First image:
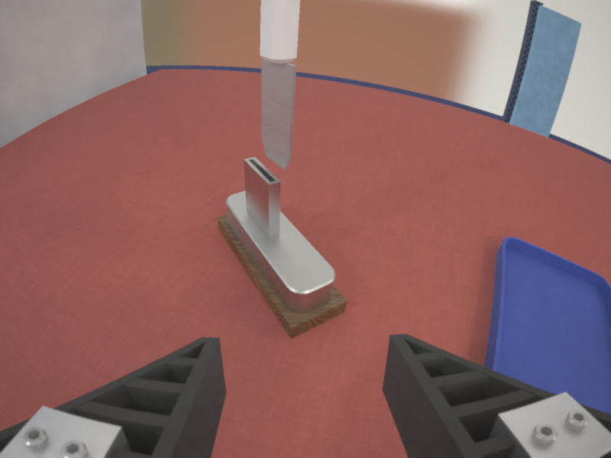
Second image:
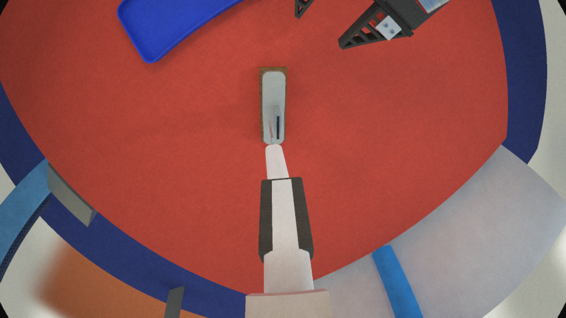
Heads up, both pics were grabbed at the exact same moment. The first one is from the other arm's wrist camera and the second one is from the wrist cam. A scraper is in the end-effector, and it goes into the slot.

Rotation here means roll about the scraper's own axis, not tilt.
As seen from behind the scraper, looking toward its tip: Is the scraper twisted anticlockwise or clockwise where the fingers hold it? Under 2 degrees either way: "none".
none
